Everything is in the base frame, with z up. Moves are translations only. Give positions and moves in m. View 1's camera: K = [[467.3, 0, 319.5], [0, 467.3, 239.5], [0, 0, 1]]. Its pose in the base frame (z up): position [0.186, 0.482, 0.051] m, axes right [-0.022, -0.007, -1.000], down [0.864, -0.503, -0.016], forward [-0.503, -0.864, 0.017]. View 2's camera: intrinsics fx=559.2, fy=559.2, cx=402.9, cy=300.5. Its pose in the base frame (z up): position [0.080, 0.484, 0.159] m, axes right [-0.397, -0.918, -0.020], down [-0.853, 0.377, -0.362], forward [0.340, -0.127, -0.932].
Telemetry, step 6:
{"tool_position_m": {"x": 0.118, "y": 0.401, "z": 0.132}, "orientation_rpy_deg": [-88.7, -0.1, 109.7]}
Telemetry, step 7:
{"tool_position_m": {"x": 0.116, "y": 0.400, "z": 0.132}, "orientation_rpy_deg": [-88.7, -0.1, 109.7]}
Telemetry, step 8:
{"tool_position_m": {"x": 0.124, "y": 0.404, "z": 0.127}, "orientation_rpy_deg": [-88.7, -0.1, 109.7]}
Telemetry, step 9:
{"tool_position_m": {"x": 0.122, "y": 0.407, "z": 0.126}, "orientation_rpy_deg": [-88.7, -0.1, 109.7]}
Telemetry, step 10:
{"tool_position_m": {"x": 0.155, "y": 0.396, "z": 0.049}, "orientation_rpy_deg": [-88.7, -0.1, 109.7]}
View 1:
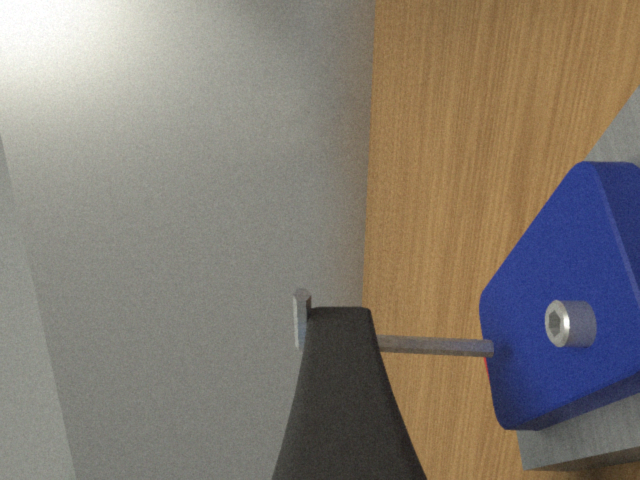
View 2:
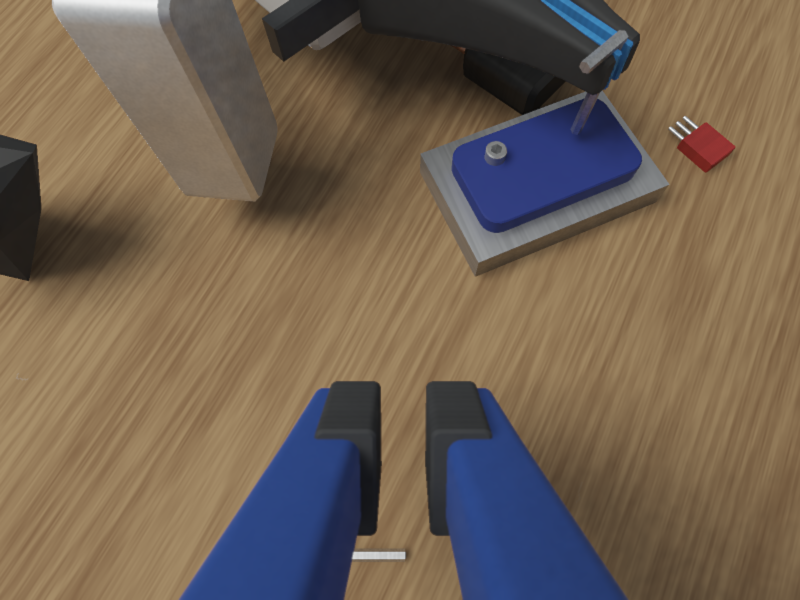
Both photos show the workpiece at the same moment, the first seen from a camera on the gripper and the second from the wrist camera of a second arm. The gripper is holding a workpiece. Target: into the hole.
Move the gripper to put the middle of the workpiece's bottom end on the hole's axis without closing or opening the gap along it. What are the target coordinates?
{"x": 0.159, "y": 0.420, "z": 0.049}
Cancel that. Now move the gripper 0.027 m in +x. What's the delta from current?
{"x": 0.027, "y": 0.000, "z": 0.000}
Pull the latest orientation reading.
[-88.7, -0.1, 109.7]
